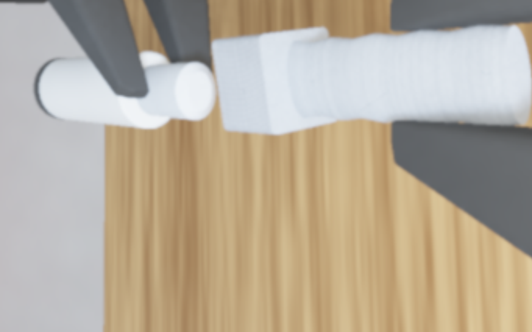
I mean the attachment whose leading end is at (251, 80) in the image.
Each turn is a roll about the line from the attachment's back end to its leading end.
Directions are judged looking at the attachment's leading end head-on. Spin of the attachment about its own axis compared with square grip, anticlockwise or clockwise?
Clockwise

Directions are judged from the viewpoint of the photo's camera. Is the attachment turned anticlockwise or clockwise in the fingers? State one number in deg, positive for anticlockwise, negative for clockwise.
8
